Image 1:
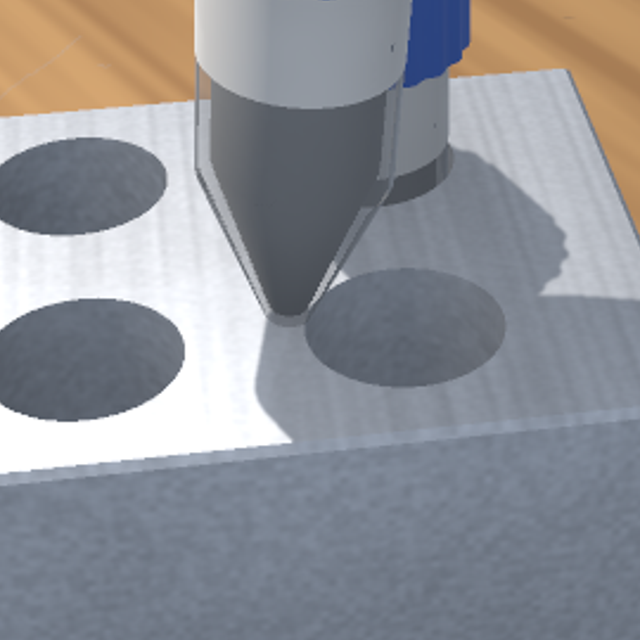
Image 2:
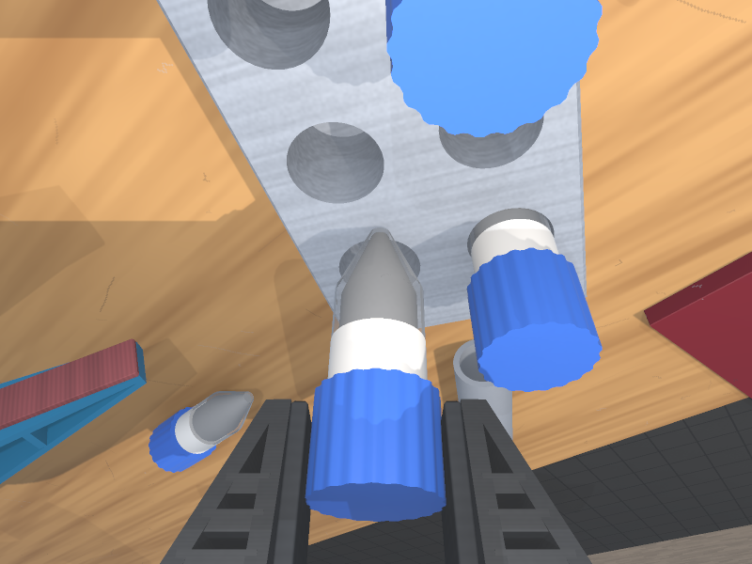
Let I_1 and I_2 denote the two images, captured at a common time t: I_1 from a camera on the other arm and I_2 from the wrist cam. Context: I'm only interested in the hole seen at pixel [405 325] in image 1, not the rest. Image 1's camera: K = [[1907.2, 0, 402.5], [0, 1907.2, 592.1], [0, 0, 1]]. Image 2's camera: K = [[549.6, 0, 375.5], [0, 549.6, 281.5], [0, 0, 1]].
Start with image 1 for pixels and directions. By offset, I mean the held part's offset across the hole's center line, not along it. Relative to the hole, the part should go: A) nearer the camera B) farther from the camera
A

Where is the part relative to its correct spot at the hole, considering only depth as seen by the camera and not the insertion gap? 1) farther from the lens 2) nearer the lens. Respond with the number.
1

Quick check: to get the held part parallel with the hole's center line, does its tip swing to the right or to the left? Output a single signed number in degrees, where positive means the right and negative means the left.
5.6

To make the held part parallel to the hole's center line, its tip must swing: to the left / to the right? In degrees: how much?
right, 5.6 degrees

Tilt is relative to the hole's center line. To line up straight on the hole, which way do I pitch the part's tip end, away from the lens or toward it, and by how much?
Toward the lens, 2.2°
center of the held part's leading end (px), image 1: [287, 312]
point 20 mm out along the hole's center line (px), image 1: [400, 75]
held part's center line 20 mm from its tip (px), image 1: [299, 68]
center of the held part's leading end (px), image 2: [380, 234]
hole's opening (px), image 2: [379, 268]
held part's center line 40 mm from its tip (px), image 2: [375, 474]
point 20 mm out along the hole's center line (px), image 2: [380, 360]
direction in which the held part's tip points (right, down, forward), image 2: [0.02, -0.80, 0.60]
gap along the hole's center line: 0 mm
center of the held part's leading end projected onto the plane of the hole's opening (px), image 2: [380, 232]
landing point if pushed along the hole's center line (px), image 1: [288, 316]

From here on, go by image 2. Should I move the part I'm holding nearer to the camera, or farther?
I should move it farther.
